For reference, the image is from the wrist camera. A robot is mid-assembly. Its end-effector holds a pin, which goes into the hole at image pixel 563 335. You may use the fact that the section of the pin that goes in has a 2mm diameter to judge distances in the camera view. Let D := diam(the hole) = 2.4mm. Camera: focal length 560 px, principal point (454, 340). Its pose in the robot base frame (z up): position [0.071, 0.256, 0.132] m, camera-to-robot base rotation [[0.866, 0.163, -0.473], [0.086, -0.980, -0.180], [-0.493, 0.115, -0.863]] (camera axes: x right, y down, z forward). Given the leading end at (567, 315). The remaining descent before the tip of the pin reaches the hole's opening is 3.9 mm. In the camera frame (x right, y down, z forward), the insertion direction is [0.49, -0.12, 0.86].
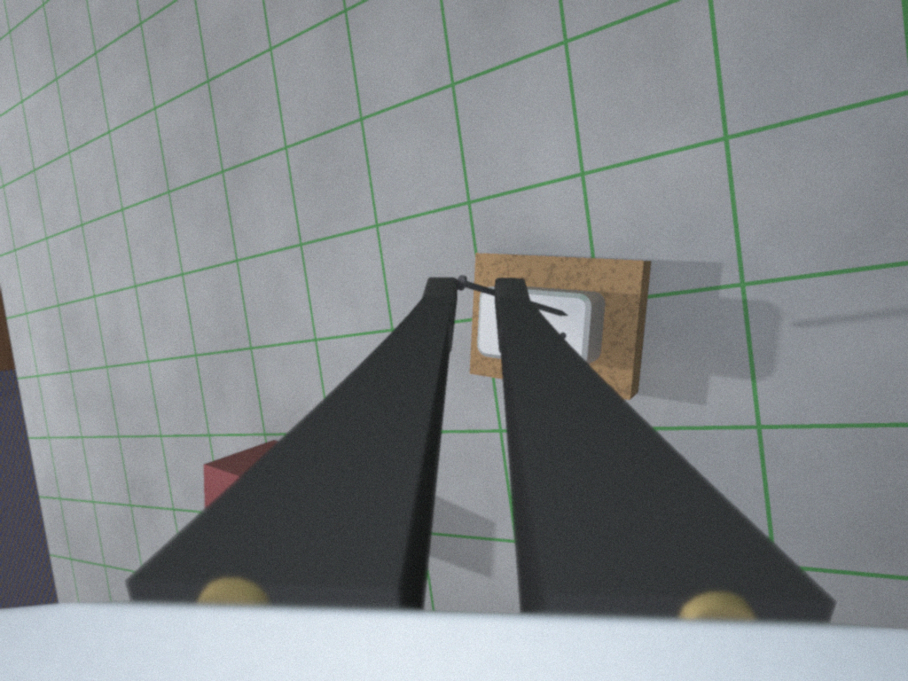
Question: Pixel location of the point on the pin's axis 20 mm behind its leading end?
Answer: (520, 300)

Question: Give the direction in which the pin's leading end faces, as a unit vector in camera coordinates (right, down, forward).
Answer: [0.83, 0.20, 0.52]

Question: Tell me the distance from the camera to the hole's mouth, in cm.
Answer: 19.2 cm

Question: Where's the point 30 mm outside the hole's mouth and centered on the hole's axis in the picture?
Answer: (529, 346)

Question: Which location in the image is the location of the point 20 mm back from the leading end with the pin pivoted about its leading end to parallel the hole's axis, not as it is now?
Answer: (546, 320)

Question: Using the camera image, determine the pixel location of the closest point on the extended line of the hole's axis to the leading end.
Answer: (559, 336)

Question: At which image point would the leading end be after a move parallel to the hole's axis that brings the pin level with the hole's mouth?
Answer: (571, 314)

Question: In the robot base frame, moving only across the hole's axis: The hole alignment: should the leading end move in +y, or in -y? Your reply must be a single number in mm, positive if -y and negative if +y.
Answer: 7.5

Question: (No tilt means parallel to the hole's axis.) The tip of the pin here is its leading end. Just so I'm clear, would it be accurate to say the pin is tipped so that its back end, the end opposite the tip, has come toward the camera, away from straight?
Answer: No

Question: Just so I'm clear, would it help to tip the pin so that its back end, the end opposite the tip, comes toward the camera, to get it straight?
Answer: Yes

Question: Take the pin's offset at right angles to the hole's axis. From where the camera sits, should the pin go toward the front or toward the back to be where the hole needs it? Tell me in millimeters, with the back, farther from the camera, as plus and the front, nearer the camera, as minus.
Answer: +4.9 mm

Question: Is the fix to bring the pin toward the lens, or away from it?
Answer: Away from the lens, 4.9 mm.

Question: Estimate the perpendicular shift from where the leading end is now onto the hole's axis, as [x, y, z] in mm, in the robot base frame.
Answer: [-2.0, -7.5, 0.0]

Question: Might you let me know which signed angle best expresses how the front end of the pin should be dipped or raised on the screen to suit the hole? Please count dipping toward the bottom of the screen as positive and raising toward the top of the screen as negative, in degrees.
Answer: -24°

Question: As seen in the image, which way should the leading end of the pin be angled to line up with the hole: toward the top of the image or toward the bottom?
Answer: top

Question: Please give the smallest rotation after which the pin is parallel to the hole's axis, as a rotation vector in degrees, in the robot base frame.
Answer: [13, 31, 0]

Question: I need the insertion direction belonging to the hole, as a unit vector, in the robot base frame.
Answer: [0.00, 0.00, -1.00]
